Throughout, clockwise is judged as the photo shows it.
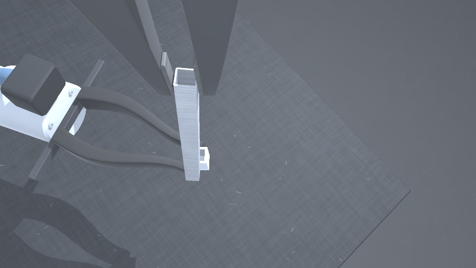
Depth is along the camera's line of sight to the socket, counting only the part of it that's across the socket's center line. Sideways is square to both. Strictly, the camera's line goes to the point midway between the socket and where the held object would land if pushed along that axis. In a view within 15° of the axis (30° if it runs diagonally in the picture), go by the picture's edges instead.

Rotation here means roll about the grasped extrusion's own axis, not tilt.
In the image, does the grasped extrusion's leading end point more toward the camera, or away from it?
Away
